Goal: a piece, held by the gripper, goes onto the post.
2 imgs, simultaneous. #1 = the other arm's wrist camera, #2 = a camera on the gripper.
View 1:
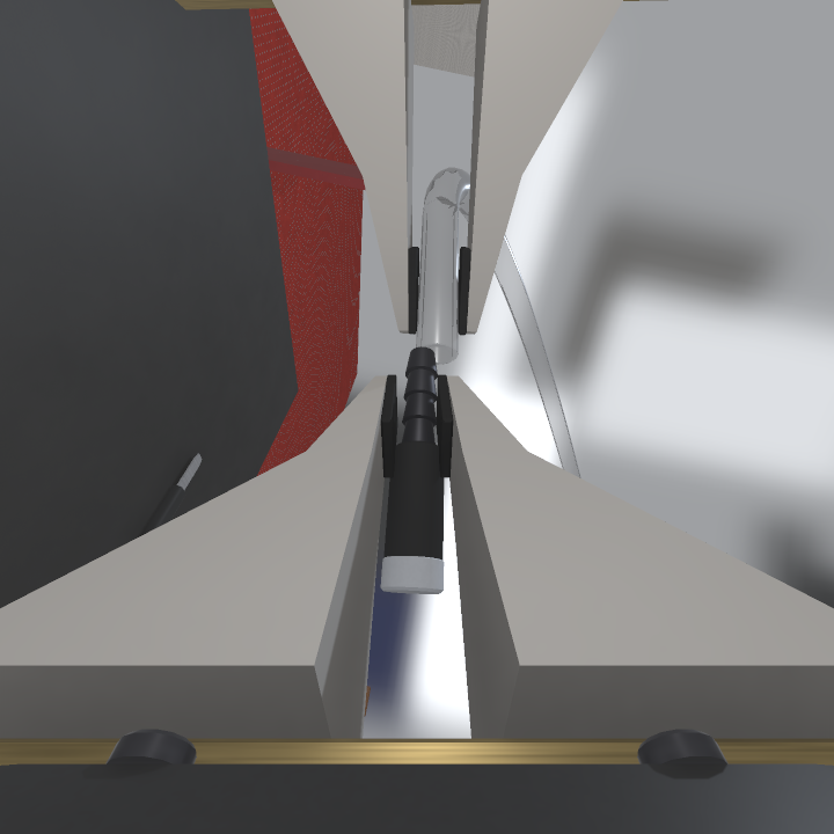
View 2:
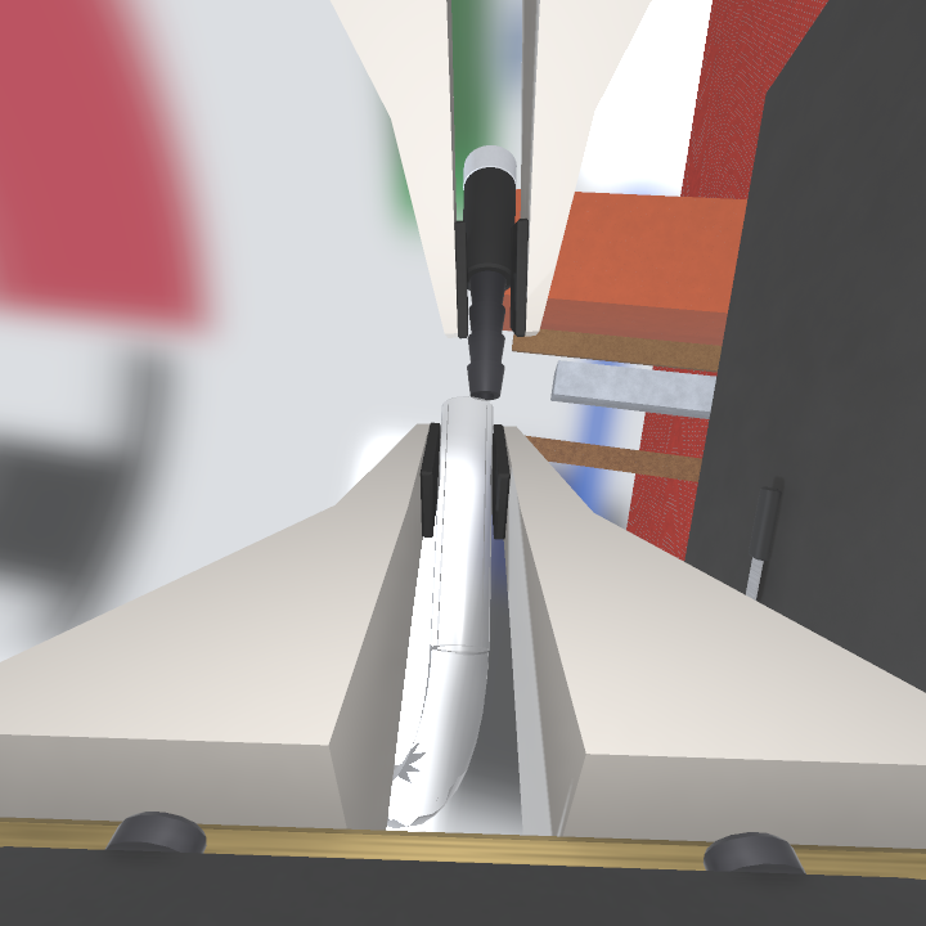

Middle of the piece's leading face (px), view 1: [436, 355]
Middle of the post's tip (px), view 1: [422, 354]
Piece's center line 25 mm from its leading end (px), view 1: [438, 286]
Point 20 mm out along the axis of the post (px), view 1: [424, 301]
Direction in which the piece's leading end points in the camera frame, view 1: [-0.04, 0.94, -0.35]
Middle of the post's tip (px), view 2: [485, 395]
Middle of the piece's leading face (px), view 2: [467, 406]
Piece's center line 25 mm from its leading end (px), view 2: [464, 507]
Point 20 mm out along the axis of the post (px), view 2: [483, 478]
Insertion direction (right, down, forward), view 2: [0.03, -0.98, 0.18]
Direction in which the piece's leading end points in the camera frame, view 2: [0.03, -0.96, 0.28]
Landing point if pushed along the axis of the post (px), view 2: [467, 399]
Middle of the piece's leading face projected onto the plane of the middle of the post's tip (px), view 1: [436, 360]

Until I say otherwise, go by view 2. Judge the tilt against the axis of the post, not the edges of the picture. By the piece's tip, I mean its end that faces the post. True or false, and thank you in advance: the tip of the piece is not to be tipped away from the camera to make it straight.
True

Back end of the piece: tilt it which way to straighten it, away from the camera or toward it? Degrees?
Away from the camera, 6°

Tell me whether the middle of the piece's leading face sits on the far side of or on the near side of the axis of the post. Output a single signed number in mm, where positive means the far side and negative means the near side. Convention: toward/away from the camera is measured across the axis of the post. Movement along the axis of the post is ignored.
2.9

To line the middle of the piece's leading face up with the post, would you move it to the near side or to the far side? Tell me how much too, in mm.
2.9 mm to the near side
